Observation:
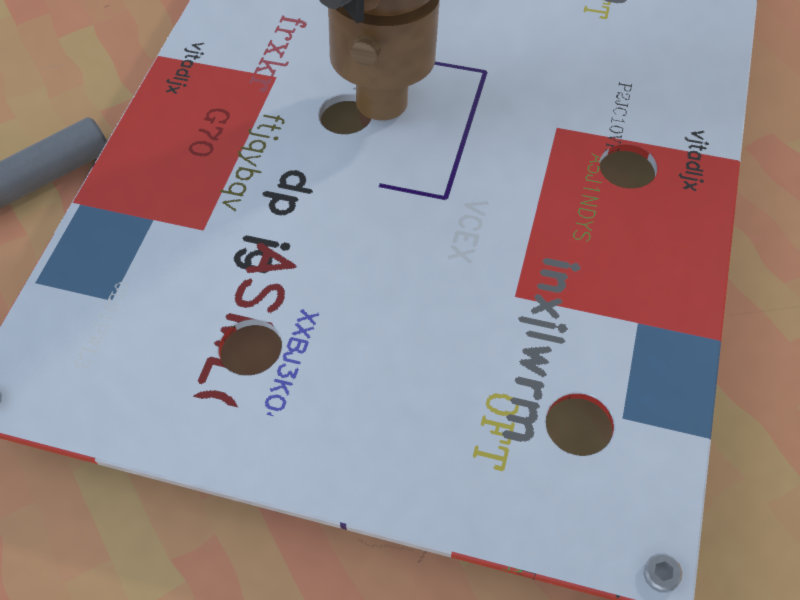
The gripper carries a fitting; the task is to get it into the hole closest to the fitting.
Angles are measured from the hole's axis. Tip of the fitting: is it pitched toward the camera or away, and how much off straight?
Toward, 6.8°
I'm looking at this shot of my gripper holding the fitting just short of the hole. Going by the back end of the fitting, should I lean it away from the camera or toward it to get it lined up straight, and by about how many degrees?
Toward the camera, 6.8°
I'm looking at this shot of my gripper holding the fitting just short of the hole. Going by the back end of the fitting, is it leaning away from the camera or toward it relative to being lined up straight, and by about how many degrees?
Away from the camera, 6.8°
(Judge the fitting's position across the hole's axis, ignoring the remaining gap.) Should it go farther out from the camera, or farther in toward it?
Farther in toward the camera, 0.8 mm.
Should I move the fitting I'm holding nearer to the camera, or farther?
I should move it nearer.
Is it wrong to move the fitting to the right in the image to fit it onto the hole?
Yes
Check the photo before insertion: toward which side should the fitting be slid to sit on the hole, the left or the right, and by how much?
The left, 8.1 mm
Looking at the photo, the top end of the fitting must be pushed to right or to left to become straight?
left
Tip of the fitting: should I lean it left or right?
Right.
